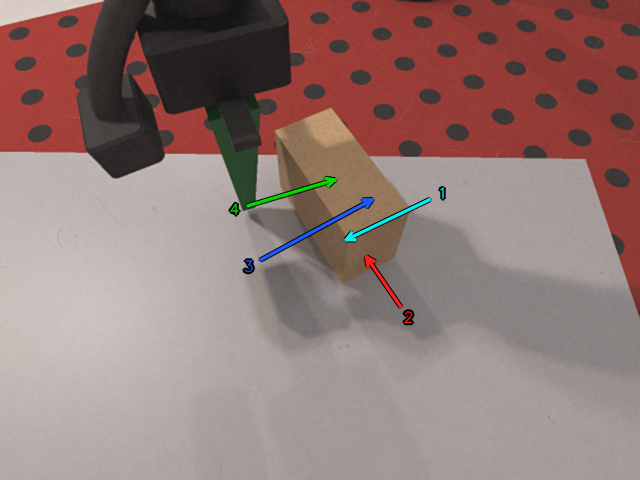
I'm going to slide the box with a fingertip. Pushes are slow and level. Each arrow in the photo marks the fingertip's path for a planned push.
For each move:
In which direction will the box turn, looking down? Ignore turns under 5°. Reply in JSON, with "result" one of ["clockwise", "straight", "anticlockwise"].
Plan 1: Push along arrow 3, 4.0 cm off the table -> {"result": "anticlockwise"}
